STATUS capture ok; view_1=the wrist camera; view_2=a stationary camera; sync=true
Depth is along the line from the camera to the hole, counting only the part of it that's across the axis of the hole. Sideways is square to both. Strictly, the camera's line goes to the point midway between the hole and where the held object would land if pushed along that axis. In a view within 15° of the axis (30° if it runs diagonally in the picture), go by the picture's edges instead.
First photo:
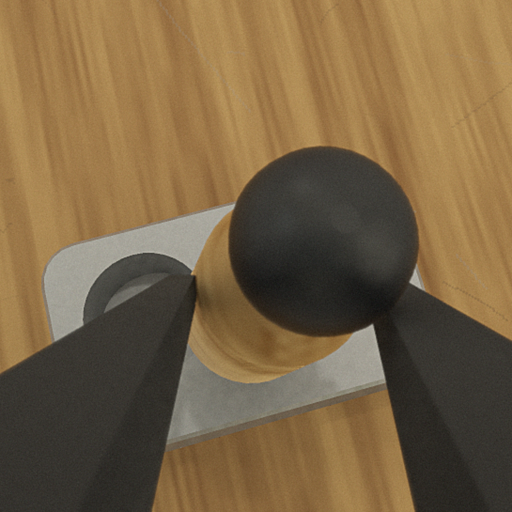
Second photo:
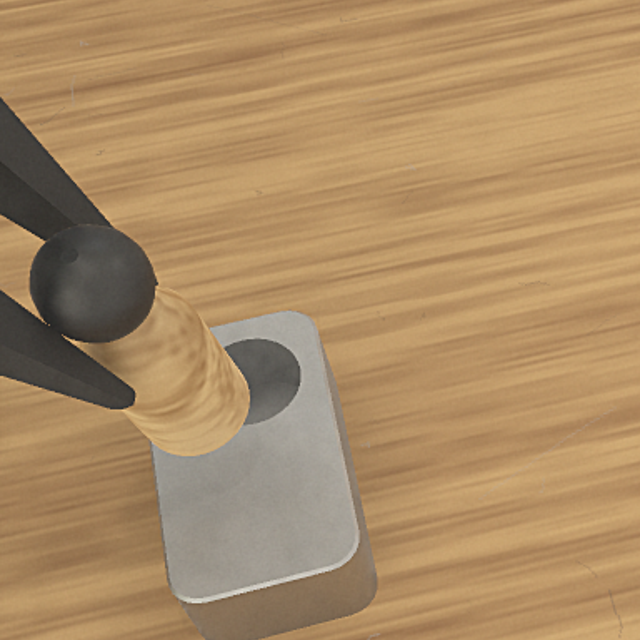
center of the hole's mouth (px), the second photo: [249, 381]
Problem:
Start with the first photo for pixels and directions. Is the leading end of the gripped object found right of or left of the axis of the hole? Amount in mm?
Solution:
right, 21.8 mm
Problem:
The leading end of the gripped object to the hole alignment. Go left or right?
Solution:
left
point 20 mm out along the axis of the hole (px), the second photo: [228, 334]
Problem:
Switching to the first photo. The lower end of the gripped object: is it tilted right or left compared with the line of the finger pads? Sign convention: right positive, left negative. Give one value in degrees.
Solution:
-10
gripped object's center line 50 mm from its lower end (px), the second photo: [111, 305]
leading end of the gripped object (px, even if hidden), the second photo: [195, 405]
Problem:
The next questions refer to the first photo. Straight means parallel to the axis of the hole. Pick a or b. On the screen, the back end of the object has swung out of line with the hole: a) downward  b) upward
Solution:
a
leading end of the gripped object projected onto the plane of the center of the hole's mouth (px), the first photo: [253, 331]
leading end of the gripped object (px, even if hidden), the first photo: [250, 311]
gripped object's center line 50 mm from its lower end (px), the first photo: [307, 256]
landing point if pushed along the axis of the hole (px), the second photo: [222, 457]
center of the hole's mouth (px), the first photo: [146, 313]
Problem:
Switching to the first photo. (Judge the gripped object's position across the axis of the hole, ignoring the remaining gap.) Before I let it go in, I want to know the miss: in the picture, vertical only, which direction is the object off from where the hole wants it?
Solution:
Down
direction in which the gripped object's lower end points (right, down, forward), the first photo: [-0.18, 0.28, 0.94]
